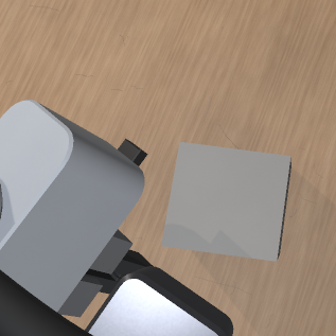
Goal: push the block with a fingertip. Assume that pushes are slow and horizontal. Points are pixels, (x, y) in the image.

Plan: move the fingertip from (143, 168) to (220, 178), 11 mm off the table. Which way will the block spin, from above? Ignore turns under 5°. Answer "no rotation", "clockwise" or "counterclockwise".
clockwise
